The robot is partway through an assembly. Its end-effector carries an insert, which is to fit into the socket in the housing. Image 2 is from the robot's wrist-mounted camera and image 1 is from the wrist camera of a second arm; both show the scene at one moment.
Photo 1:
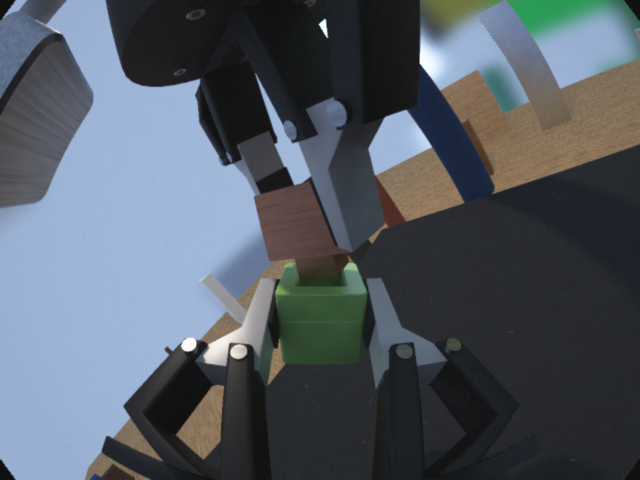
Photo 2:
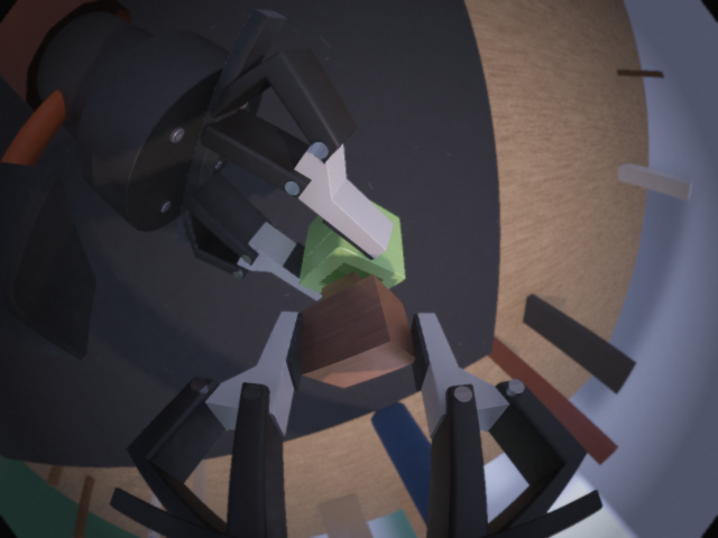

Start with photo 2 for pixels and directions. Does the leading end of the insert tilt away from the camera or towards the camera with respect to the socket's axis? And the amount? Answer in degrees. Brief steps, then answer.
If it were straight, the insert would be seen about 60° from end-on
It's seen about 53° from end-on
Its rear end leans 60 - 53 = 7° towards the camera, so its leading end points away from the camera
Answer: away, 7 degrees

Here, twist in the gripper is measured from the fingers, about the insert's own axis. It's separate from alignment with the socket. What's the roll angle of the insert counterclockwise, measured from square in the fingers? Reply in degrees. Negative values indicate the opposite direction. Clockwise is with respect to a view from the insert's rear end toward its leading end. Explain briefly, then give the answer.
Across its leading end, its midline runs from [333, 296] to [363, 280]
Square in the fingers, that would run from [330, 290] to [366, 286]
So it's rolled about 32° counterclockwise
Answer: 32

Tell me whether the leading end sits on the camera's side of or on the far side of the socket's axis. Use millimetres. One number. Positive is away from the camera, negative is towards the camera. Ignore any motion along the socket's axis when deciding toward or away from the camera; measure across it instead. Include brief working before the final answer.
Photo 2: leading end at [348, 288], socket at [350, 281]
Photo 1: leading end at [325, 271], socket at [321, 276]
Let g be the gap along the axis, d the offset away from photo 2's camera, and s the offset to the right in photo 2
s ≈ -0.7 mm
In photo 2 it looks 2.4 mm out along the axis: 0.85 g + 0.52 d = 2.4
In photo 1 it looks 1.5 mm across the axis (right is positive): 0.83 d - 0.56 s = 1.5
Solving: g = 2.0 mm, d = 1.3 mm
Answer: 1.3

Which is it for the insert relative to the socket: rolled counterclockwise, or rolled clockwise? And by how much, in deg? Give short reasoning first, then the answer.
Across its leading end, its midline runs from [333, 296] to [363, 280]
Matched to the socket, that would run from [338, 298] to [359, 277]
So it's rolled about 22° clockwise
Answer: clockwise, 22 degrees

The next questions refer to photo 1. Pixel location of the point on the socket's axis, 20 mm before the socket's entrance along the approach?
[321, 222]

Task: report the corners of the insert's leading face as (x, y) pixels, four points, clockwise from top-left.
[300, 279], [315, 266], [348, 263], [336, 277]

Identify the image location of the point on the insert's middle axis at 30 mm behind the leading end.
[307, 189]

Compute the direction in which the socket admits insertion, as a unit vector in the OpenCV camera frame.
[0.00, 0.97, 0.25]

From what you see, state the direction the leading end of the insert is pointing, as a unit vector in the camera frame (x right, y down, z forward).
[0.21, 0.96, 0.17]

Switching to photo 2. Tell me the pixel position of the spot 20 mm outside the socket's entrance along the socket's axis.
[348, 333]

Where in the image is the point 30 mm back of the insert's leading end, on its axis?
[362, 364]

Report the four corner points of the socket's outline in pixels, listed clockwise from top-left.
[320, 283], [344, 264], [381, 280], [355, 296]

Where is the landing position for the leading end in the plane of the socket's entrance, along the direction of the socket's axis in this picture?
[348, 283]

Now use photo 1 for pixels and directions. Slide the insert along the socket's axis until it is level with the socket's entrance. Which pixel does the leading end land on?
[325, 276]
